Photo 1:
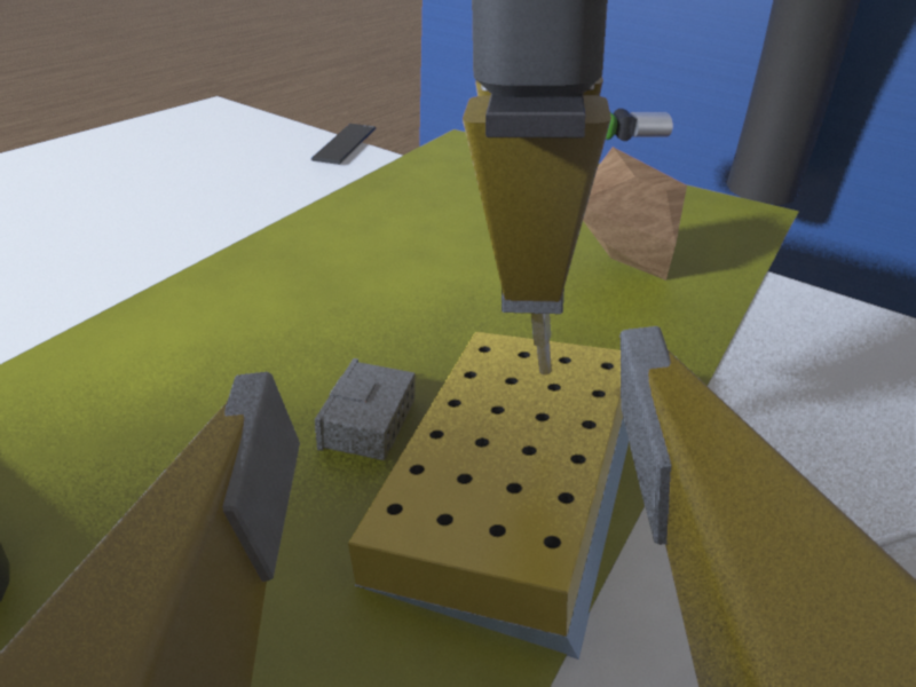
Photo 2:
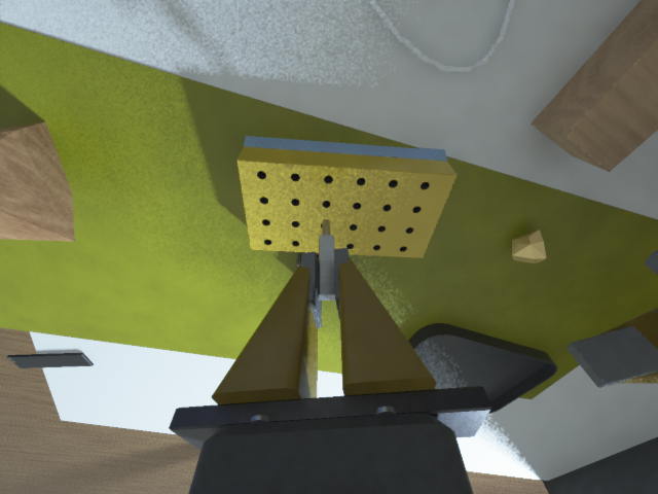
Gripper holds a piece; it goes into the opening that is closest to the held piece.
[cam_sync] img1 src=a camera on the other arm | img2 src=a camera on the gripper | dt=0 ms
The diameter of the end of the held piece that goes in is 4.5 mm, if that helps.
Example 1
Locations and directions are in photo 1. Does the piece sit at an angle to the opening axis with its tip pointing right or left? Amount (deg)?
Right, 5°

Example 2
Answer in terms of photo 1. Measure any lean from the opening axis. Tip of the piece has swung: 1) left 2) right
2

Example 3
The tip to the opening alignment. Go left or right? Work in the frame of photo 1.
Left

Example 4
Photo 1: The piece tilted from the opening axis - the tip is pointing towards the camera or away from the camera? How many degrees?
0°
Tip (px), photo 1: [545, 371]
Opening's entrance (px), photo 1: [542, 417]
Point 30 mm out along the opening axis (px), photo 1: [542, 346]
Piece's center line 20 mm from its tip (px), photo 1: [540, 321]
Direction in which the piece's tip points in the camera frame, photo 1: [0.14, 0.84, 0.52]
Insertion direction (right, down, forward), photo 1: [0.06, 0.85, 0.53]
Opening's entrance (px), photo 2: [326, 204]
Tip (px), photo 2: [326, 222]
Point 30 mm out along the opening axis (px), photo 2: [326, 234]
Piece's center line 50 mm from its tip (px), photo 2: [327, 297]
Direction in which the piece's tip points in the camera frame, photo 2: [-0.03, -0.72, 0.69]
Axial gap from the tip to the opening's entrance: 20 mm
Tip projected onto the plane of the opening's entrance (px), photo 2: [326, 202]
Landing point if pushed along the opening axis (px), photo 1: [545, 417]
